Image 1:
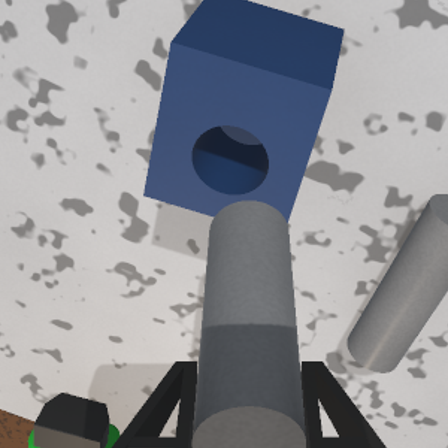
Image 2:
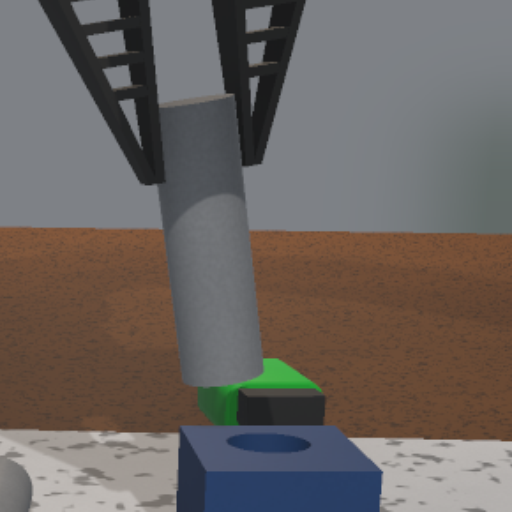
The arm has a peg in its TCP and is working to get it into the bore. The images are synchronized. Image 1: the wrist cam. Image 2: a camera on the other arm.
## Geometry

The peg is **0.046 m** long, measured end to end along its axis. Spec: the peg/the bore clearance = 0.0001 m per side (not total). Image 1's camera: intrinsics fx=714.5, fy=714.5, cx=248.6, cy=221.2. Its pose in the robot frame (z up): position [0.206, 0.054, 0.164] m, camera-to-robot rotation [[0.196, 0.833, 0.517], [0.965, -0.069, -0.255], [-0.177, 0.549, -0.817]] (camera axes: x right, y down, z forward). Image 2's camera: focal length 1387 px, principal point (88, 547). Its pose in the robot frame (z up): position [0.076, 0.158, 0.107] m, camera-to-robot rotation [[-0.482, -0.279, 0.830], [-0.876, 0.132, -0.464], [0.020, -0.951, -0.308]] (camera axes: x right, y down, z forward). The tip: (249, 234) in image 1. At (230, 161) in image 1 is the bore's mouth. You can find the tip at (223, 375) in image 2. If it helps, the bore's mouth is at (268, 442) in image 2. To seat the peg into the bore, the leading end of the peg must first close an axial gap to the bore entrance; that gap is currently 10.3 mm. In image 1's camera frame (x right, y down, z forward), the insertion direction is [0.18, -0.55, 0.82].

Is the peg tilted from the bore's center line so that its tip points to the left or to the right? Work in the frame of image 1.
left

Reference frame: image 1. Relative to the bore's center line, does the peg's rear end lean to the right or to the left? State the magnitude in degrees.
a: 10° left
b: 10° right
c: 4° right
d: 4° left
b

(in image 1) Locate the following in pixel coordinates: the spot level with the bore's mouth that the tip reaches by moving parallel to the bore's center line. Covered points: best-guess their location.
(258, 203)

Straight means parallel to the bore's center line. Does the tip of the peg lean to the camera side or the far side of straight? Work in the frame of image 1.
It leans to the far side, by 3°.

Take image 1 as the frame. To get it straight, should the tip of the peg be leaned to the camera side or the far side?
Lean it 3° to the camera side.

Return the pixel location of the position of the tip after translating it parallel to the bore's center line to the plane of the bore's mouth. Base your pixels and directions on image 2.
(220, 433)

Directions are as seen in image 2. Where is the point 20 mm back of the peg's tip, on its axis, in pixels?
(209, 260)

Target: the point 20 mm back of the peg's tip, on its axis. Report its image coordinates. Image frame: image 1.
(249, 308)

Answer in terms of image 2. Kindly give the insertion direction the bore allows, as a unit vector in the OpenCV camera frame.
[-0.02, 0.95, 0.31]

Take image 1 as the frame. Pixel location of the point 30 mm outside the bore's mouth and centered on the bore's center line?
(190, 257)

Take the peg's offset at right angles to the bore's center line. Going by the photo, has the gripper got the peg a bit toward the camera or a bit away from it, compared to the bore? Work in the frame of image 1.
A bit away from the camera, 6.6 mm.

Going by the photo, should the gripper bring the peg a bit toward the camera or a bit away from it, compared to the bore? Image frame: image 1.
A bit toward the camera, 6.6 mm.

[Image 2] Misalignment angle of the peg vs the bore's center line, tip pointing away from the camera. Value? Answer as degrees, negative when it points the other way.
4

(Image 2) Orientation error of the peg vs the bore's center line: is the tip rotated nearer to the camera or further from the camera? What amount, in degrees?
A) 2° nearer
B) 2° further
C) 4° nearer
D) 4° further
D
